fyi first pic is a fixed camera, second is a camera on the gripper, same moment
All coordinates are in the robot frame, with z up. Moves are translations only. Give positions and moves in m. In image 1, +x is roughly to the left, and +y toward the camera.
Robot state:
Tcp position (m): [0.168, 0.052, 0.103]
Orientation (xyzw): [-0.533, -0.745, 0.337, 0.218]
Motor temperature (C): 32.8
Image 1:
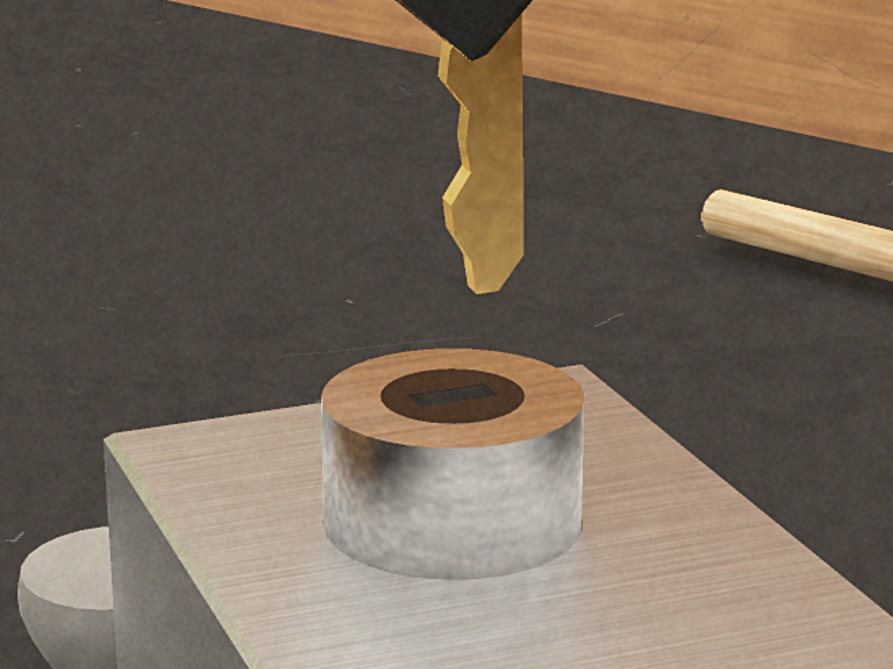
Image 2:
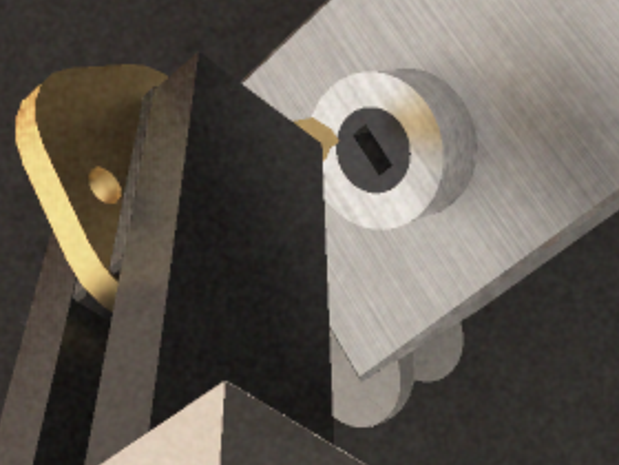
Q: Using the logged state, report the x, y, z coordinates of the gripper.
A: [0.168, 0.052, 0.103]

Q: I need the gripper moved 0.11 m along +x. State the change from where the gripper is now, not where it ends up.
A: [0.110, 0.000, 0.000]

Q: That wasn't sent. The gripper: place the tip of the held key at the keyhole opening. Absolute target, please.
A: [0.171, 0.053, 0.093]
